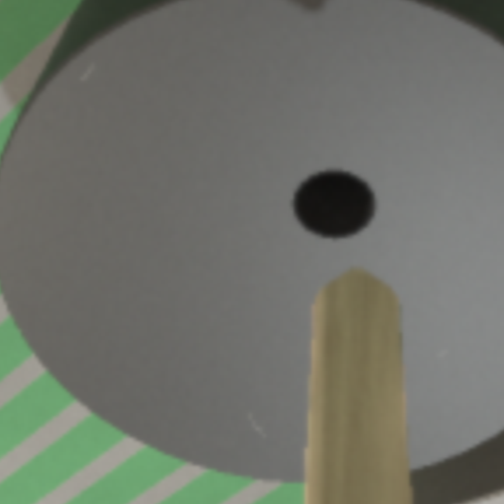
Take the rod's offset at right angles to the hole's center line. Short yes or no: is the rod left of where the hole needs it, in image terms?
No
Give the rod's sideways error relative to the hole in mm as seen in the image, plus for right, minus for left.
+3.2 mm
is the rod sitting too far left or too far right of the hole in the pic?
too far right
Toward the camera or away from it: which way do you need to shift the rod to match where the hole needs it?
Away
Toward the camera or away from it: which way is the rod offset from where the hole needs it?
Toward
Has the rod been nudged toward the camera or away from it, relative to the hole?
Toward it
